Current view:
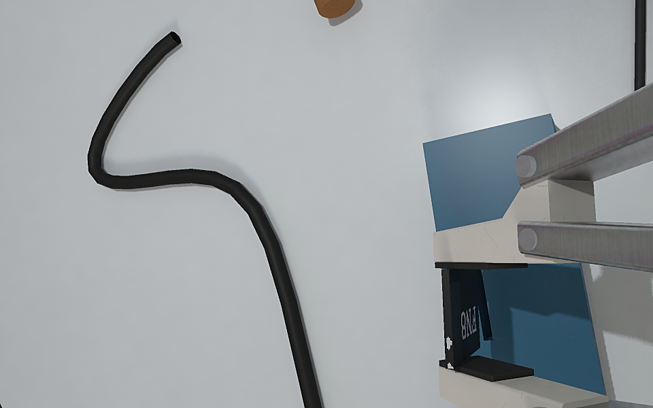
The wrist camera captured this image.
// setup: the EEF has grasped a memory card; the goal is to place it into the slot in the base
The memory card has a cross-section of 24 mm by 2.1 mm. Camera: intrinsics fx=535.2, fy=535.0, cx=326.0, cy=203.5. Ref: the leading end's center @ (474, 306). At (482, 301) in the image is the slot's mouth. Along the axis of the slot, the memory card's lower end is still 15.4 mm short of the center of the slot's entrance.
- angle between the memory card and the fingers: 51 deg
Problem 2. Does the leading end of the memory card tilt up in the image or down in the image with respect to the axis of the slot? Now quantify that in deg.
0 deg
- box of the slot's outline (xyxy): [471, 262, 492, 340]
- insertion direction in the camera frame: [0.45, 0.07, 0.89]
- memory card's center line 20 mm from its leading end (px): (459, 313)
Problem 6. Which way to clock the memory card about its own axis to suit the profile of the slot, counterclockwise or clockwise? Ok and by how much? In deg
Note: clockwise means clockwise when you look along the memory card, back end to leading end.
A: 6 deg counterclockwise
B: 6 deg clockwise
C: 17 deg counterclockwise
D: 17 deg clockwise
A
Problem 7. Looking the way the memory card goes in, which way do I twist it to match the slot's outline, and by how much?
Counterclockwise, 6°
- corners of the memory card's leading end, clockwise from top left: (469, 265), (476, 265), (480, 347), (473, 346)
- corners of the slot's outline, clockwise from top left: (471, 263), (480, 262), (492, 340), (483, 340)
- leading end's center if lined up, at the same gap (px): (471, 306)
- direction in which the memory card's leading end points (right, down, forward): [0.45, 0.07, 0.89]
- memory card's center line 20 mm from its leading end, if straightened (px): (459, 313)
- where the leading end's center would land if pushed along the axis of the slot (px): (484, 301)
